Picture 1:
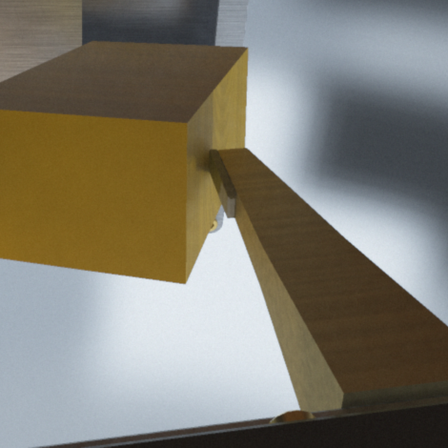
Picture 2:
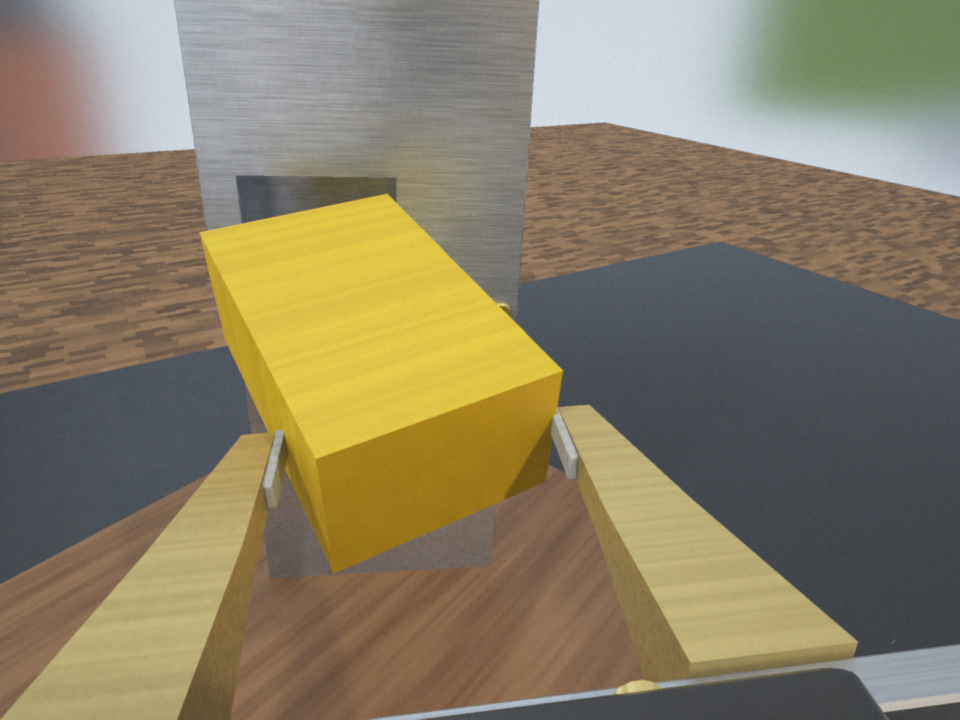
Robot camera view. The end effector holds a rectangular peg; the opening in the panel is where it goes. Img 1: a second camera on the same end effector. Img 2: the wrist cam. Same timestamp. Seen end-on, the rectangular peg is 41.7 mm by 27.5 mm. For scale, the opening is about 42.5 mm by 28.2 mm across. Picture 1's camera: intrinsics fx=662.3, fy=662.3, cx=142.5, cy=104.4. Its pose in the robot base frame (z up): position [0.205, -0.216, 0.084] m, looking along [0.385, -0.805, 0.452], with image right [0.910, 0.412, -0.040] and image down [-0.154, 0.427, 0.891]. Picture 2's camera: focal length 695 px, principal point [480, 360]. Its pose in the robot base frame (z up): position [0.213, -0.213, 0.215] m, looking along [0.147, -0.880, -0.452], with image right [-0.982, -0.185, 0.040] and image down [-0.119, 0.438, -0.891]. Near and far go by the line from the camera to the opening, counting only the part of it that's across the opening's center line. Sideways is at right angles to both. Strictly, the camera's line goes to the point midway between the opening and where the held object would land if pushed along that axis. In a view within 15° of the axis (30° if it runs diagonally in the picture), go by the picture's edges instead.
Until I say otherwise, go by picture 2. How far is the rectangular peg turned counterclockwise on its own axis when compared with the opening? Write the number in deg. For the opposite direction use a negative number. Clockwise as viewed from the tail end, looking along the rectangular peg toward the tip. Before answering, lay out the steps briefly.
Across its tip, its midline runs from [212, 288] to [389, 246]
Matched to the opening, that would run from [211, 283] to [389, 251]
So it's rolled about 4° counterclockwise
So: +4
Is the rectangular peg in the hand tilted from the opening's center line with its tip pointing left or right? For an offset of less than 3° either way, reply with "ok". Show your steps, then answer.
Tip at [306, 266]
50 mm back along its center line: [396, 398]
If it were straight, that would be at [275, 367]
The difference has a component of 127.8 px right
At about 5.83 px/mm, that's 127.8 / 5.83 = 21.9 mm
Its tail end leans asin(21.9 / 50) = 26° that way, so its tip points left
So: Left
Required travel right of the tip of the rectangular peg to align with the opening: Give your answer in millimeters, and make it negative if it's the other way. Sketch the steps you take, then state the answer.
Tip at [306, 266], opening at [320, 227]
Gap along the axis ≈ 37.9 mm
Pushed straight in, it lands at [319, 220]
Its miss has a component of 2.2 px left
Scale that way ≈ 3.73 px/mm
Offset = 2.2 / 3.73 = 0.6 mm
So: +0.6
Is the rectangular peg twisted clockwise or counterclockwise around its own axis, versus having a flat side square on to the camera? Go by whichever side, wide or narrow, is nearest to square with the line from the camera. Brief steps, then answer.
Across its tip, its midline runs from [212, 288] to [389, 246]
Square to the camera, that would run from [227, 317] to [381, 217]
So it's rolled about 23° clockwise
So: Clockwise
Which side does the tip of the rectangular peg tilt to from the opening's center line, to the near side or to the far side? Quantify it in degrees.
3° to the near side
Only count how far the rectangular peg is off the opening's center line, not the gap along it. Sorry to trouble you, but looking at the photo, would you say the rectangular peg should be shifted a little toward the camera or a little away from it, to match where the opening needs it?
away
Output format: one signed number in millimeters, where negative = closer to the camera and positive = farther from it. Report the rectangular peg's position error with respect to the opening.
-1.8
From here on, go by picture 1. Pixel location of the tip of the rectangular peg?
[167, 95]
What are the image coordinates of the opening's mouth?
[149, 36]
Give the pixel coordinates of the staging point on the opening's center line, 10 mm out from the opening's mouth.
[154, 48]
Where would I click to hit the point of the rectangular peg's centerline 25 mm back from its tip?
[140, 120]
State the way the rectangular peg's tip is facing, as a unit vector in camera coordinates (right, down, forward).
[0.28, -0.25, 0.93]
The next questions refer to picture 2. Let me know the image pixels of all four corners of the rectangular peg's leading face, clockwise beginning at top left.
[199, 232], [387, 194], [391, 293], [224, 338]
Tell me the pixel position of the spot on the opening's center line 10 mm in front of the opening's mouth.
[317, 238]
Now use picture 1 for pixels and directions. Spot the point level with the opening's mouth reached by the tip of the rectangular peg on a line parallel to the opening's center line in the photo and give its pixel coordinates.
[149, 42]
